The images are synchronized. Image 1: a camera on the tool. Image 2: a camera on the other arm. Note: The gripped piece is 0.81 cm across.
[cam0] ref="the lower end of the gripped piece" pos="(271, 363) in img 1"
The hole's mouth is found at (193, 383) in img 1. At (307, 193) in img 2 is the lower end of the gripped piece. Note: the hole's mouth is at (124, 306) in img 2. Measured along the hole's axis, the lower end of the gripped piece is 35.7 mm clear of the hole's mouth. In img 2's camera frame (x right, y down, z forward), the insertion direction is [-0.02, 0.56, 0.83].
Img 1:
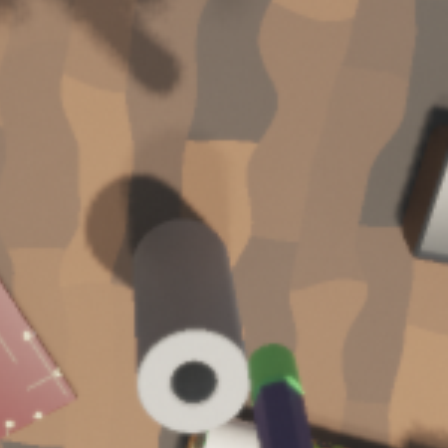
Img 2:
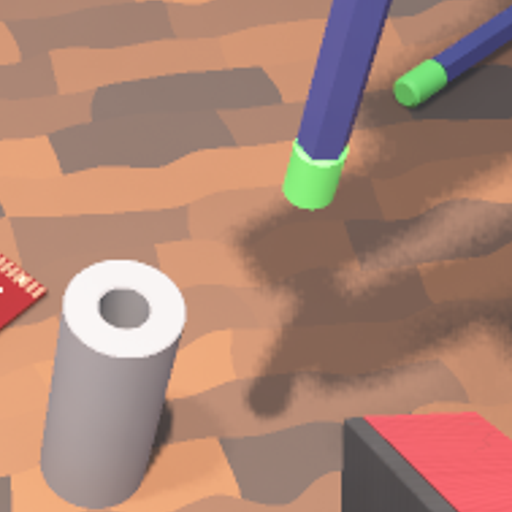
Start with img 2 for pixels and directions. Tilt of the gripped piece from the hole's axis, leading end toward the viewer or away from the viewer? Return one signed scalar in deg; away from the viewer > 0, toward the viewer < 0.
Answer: 1.0
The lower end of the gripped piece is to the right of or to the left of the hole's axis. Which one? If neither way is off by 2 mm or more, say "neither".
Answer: Right
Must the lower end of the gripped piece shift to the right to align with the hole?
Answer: No
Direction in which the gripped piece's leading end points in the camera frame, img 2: [0.02, 0.56, 0.83]
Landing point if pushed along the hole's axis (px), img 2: (262, 325)
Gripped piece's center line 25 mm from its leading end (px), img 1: (285, 446)
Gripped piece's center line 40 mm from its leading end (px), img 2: (362, 1)
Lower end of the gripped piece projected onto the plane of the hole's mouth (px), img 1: (252, 272)
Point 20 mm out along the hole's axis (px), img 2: (139, 235)
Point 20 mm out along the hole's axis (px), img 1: (199, 435)
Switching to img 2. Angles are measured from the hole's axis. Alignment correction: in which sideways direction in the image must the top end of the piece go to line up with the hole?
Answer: Right
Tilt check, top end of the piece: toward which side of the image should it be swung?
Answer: Right
